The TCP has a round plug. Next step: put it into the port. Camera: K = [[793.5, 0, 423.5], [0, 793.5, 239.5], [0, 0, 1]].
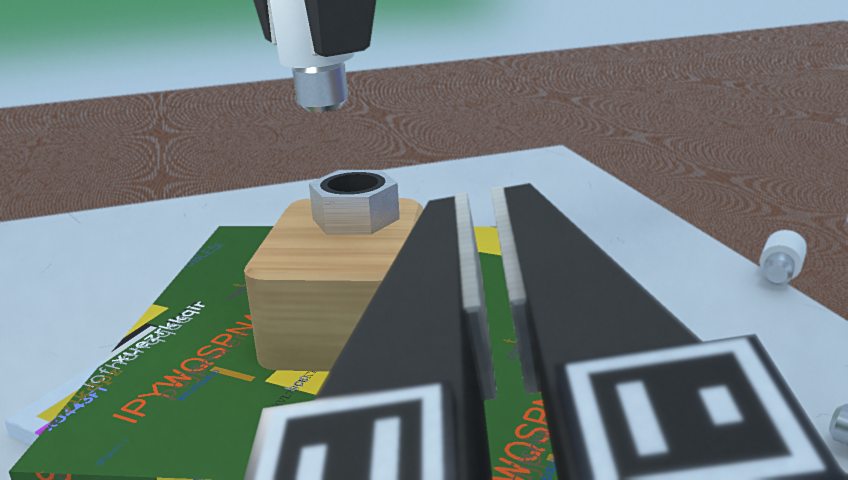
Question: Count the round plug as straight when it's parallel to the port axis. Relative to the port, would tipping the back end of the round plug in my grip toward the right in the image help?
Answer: Yes
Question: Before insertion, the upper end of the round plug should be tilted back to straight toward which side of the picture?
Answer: Right
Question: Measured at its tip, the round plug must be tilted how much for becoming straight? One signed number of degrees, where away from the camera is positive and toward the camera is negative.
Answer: -2.9°
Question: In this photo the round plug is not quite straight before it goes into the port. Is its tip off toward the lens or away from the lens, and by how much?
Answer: Away from the lens, 2.9°
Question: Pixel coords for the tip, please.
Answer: (324, 106)
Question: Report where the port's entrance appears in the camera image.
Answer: (352, 182)
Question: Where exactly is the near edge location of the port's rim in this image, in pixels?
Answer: (354, 191)
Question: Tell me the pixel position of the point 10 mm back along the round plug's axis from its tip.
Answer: (319, 71)
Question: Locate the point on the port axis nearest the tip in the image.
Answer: (346, 105)
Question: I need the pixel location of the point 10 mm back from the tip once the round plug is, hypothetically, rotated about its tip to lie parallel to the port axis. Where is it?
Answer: (320, 71)
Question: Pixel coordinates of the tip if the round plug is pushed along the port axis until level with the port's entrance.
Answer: (331, 183)
